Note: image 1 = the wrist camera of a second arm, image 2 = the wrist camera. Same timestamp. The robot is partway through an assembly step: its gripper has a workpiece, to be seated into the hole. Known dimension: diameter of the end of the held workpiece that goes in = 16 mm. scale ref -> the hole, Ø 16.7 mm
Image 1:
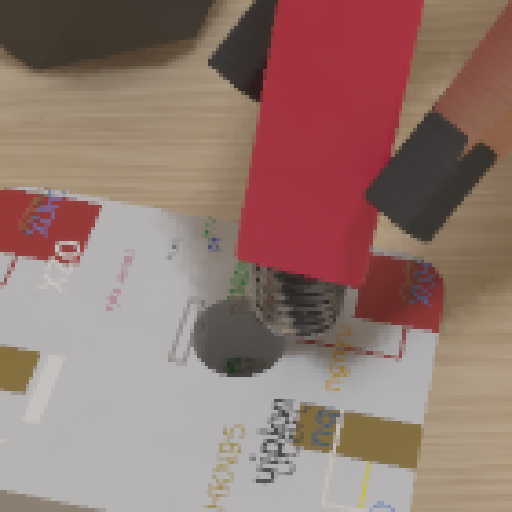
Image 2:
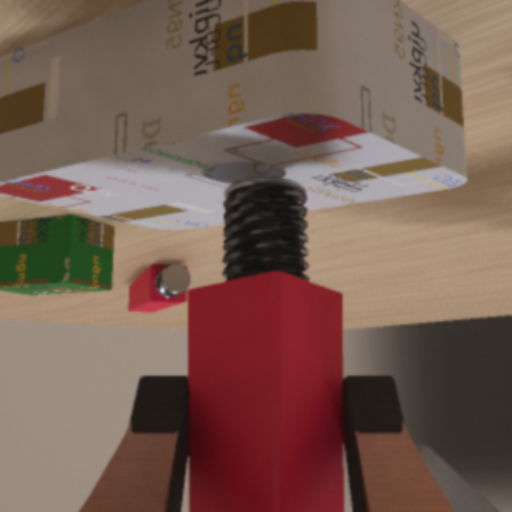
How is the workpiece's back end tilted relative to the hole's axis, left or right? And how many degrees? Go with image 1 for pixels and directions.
Right, 6 degrees
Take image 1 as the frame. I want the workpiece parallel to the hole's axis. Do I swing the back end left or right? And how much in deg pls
Left, 6 degrees
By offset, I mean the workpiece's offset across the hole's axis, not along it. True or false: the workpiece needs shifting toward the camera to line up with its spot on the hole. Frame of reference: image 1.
True
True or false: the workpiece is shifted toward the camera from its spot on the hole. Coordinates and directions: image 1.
False
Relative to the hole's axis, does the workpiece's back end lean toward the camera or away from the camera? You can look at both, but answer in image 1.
Away
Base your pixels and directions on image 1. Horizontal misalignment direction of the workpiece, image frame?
right
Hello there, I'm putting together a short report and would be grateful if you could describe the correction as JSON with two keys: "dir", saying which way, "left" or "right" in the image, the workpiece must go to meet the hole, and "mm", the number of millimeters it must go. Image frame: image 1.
{"dir": "left", "mm": 9}
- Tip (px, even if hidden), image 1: [295, 305]
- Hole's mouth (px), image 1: [240, 336]
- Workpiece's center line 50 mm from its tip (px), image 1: [339, 78]
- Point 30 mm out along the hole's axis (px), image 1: [238, 225]
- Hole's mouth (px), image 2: [244, 173]
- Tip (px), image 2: [265, 191]
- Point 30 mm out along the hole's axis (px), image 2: [243, 327]
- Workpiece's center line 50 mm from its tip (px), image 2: [267, 475]
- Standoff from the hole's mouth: 6 mm
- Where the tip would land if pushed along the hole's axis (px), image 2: [265, 161]
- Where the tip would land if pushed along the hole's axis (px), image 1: [294, 324]
